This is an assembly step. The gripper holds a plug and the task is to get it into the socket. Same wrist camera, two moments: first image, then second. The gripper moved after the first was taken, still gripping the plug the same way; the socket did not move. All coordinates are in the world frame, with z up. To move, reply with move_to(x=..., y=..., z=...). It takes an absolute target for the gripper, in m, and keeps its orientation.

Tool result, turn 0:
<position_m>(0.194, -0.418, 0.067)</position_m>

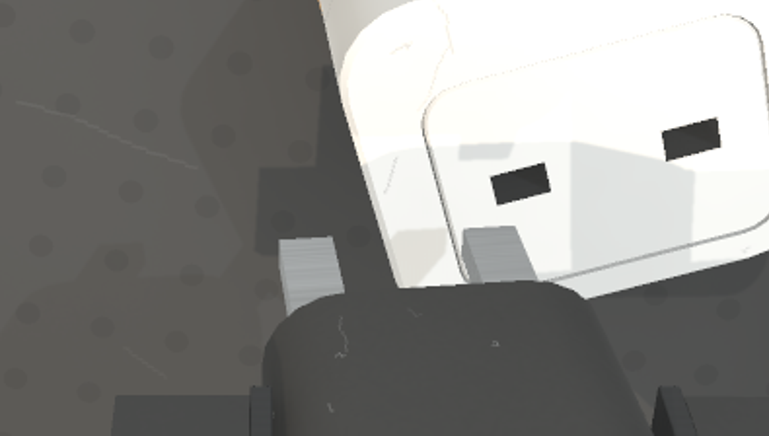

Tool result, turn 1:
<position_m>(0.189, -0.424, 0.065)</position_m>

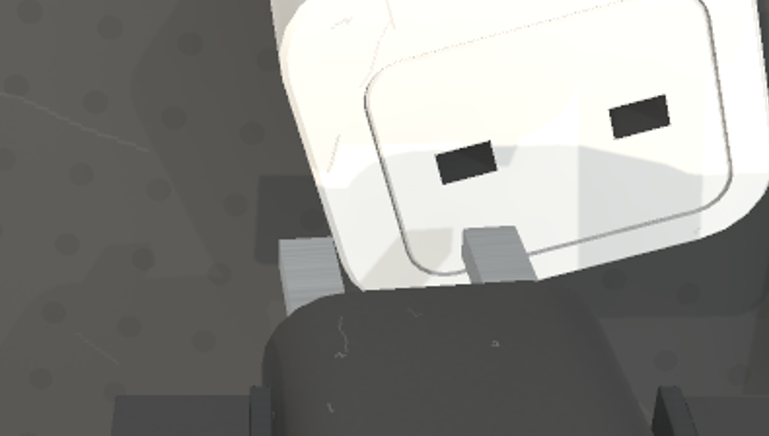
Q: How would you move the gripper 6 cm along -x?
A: move_to(x=0.129, y=-0.424, z=0.065)
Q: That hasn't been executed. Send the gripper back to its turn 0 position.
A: move_to(x=0.194, y=-0.418, z=0.067)
